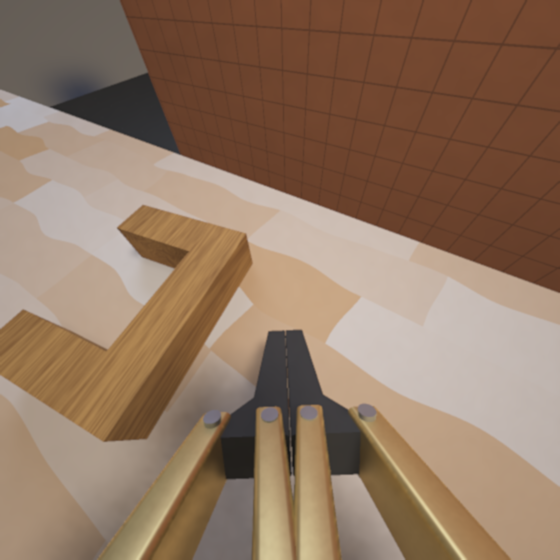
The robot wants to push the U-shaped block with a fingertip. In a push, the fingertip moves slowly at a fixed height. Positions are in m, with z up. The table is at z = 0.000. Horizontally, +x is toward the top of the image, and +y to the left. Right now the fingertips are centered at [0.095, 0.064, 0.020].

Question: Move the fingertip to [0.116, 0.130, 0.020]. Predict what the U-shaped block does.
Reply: It slides along with almost no turn.

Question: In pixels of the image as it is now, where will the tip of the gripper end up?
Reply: [172, 308]

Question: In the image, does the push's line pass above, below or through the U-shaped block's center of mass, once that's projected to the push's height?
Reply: Through it

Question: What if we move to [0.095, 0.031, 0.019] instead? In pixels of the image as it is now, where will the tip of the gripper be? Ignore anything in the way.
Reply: [347, 341]

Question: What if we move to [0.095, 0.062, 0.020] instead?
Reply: [289, 341]

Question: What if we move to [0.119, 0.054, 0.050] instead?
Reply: [305, 270]

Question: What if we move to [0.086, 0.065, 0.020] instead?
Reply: [284, 358]
